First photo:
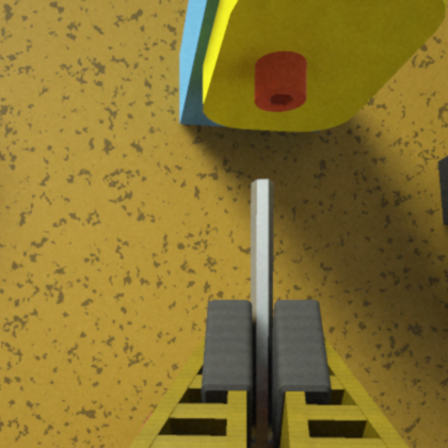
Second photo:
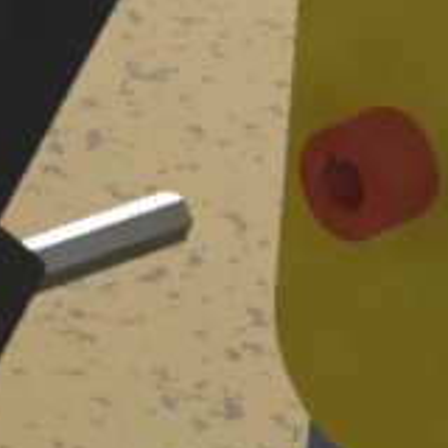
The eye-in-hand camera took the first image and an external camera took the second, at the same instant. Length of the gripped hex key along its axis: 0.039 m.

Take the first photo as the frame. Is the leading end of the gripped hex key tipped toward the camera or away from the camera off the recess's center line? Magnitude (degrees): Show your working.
If it were straight, the gripped hex key would be seen about 73° from end-on
It's seen about 70° from end-on
Its tail end leans 73 - 70 = 3° toward the camera, so its leading end points away from the camera
=> away, 3°
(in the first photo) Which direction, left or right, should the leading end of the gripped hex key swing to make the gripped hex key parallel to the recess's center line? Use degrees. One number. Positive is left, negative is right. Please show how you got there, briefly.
Leading end at (262, 182)
30 mm back along its center line: (261, 396)
If it were straight, that would be at (259, 395)
The difference has a component of 2.0 px right
At about 7.06 px/mm, that's 2.0 / 7.06 = 0.3 mm
Its tail end leans asin(0.3 / 30) = 1° that way, so its leading end points left
=> -1
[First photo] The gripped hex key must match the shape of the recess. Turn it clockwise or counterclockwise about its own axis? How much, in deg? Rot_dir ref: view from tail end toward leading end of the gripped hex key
clockwise, 12°
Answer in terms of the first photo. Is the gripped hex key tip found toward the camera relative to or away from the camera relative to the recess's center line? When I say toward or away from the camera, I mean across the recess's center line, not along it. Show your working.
The first photo: leading end at (262, 182), recess at (280, 100)
The second photo: leading end at (177, 216), recess at (341, 185)
Let g be the gap along the axis, d the offset away from the first photo's camera, and s the offset to the right in the first photo
s ≈ -2.4 mm
In the first photo it looks 10.0 mm out along the axis: 0.91 g + 0.41 d + 0.01 s = 10.0
In the second photo it looks -2.2 mm across the axis (down is positive): 0.91 d + 0.41 s = -2.2
Solving: g = 11.6 mm, d = -1.3 mm
=> toward
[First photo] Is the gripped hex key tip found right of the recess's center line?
no
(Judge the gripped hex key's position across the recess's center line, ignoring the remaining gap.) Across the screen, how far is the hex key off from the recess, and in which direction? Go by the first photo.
2.4 mm to the left
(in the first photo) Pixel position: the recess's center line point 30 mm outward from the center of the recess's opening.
(277, 315)
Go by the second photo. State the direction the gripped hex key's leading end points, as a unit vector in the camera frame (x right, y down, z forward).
[0.73, -0.19, 0.66]
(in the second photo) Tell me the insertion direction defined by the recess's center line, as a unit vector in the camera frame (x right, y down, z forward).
[0.73, -0.25, 0.64]
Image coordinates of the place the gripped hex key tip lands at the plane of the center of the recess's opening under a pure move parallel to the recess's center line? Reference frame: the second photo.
(311, 159)
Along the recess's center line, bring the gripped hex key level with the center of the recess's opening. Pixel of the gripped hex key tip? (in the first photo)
(263, 97)
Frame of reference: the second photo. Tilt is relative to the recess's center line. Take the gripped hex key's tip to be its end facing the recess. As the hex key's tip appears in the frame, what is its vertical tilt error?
Tip tilted down
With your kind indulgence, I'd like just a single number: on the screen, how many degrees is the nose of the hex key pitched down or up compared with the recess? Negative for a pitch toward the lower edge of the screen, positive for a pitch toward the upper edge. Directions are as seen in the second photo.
-3°
